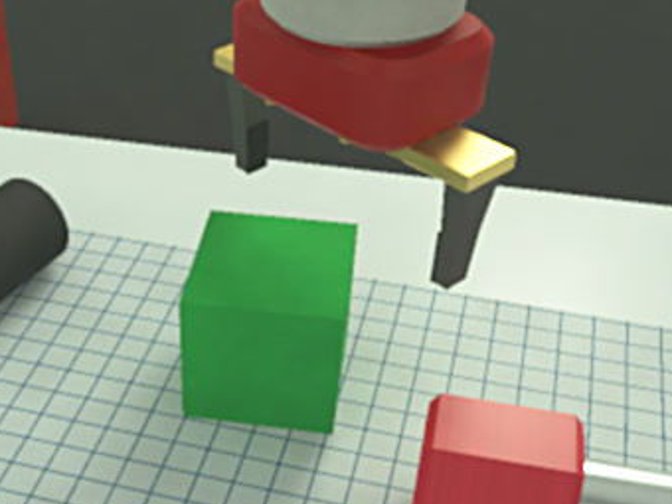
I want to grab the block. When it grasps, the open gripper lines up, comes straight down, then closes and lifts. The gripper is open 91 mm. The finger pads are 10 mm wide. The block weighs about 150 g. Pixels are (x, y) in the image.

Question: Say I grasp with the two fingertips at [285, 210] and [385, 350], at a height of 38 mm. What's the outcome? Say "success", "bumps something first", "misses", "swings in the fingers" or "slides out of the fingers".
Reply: slides out of the fingers
